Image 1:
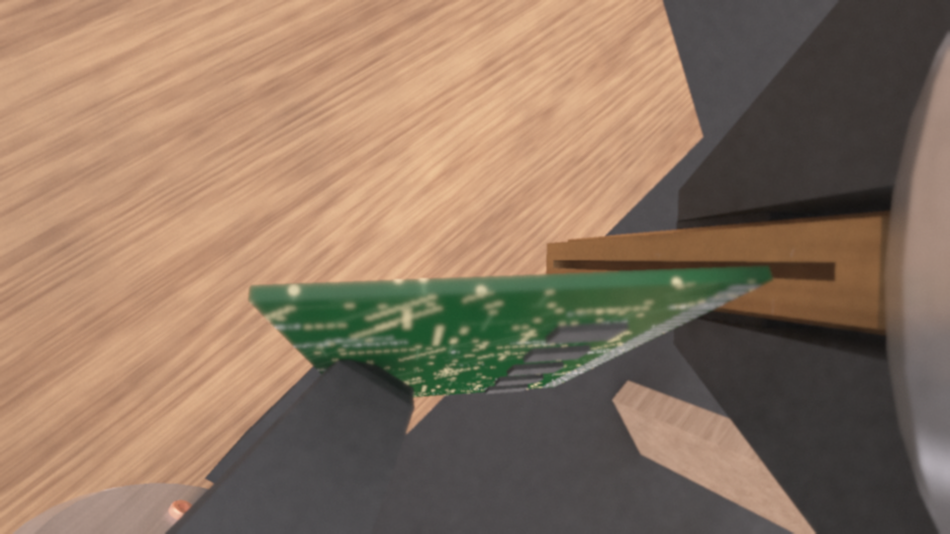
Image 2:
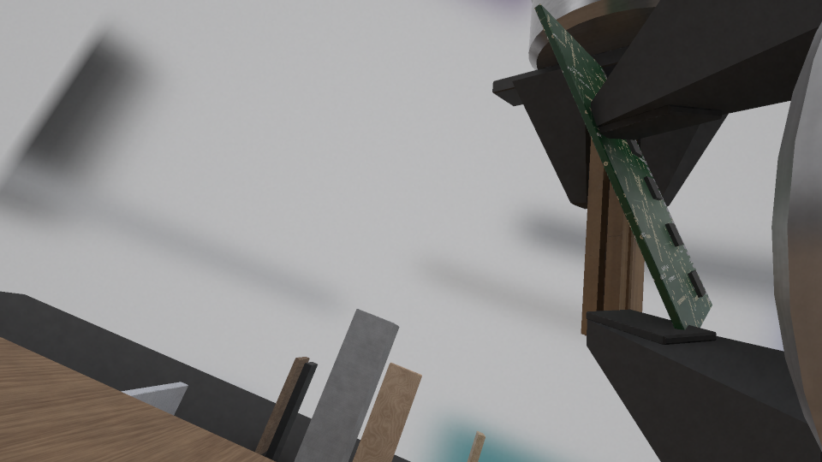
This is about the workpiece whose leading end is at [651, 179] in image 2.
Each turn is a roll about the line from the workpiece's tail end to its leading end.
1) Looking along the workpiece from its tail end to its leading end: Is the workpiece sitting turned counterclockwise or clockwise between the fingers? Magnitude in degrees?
counterclockwise, 23 deg
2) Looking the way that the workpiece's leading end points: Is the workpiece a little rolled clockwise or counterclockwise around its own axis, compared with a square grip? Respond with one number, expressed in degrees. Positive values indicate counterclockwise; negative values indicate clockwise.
+23
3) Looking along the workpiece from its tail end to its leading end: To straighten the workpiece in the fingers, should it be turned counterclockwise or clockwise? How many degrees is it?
clockwise, 23 deg
